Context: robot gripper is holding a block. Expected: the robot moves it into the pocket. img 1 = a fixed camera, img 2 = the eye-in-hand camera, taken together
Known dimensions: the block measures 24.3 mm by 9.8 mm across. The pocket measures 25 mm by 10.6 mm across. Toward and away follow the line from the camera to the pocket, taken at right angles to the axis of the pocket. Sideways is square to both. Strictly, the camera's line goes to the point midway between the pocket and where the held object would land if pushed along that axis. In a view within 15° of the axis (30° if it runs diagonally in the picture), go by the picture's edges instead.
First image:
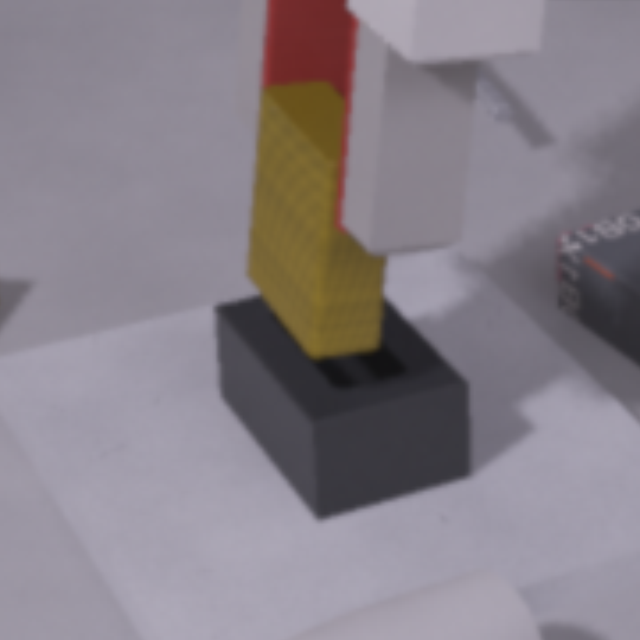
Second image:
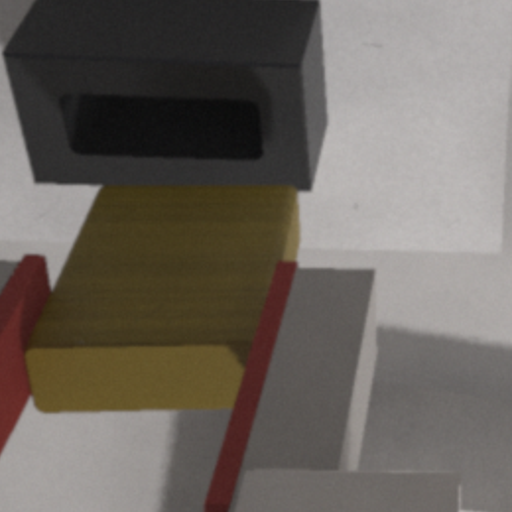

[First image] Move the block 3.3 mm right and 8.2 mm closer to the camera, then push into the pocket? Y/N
No. That move goes the wrong way. Swing the block's back end 7 degrees left, pivoting on its leading end. Shift the block 3.3 mm right and 8.2 mm farther from the camera. Then push it straight in.
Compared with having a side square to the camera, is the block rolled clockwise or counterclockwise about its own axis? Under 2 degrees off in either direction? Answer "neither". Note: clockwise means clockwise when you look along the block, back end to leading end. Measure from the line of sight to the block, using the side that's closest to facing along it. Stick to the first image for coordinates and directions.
counterclockwise
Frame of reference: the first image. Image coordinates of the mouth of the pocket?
(338, 341)
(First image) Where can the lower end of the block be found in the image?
(311, 310)
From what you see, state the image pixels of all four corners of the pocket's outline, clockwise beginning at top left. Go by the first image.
(267, 311), (338, 294), (411, 372), (337, 392)
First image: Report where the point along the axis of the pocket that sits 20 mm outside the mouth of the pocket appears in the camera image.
(331, 209)
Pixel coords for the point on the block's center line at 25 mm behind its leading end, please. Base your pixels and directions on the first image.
(326, 138)
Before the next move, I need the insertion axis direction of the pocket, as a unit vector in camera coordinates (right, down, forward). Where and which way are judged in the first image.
[-0.01, 0.93, 0.38]
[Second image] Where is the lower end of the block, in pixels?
(201, 215)
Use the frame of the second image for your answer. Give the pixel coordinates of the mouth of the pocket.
(163, 127)
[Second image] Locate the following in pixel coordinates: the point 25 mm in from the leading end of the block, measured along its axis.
(154, 361)
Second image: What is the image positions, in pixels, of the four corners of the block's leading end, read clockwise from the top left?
(96, 183), (298, 183), (301, 244), (106, 246)
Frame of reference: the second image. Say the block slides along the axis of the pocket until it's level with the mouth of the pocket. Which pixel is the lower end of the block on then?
(219, 164)
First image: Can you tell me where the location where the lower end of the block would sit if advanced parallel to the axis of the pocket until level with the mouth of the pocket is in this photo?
(314, 373)
